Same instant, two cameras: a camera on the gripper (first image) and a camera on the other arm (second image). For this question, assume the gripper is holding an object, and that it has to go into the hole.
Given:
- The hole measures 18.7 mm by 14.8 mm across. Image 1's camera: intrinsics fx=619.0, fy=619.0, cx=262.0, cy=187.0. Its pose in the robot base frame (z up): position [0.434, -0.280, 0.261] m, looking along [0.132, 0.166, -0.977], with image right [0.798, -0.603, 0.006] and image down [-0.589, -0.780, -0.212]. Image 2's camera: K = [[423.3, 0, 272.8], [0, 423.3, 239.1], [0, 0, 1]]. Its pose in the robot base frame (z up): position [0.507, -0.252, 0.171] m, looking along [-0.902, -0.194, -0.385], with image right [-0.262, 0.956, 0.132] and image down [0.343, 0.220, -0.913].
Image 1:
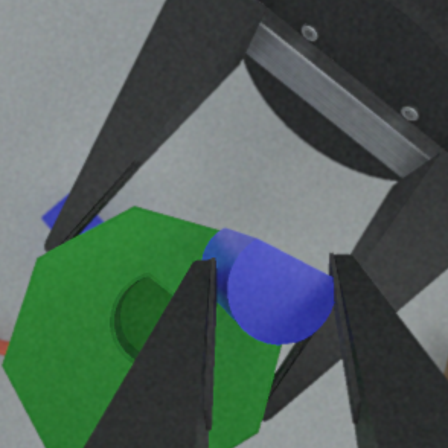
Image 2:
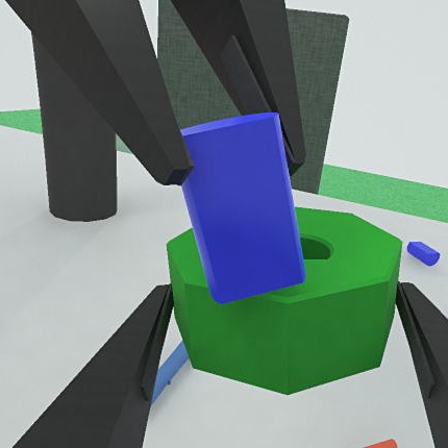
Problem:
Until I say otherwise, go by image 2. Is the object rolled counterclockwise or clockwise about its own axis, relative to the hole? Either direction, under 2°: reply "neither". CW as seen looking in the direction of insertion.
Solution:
counterclockwise
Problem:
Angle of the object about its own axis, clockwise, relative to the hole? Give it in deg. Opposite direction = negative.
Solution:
-11.7
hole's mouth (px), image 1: (160, 320)
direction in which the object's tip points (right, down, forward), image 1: [-0.24, 0.00, 0.97]
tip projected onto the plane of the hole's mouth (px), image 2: (258, 289)
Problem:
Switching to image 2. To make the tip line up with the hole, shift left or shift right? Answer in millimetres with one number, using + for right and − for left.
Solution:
6.8
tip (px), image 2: (257, 281)
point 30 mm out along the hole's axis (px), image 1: (149, 339)
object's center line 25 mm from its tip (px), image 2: (228, 149)
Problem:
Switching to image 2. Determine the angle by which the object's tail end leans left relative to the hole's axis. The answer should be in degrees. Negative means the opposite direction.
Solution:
9.8
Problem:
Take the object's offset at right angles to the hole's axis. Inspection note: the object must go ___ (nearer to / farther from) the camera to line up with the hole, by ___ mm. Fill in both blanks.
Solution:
Farther from, 19.4 mm
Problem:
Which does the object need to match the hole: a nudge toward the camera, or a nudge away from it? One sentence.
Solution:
It needs a nudge away from the camera.
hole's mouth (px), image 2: (290, 248)
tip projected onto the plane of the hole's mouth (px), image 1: (244, 266)
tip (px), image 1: (245, 266)
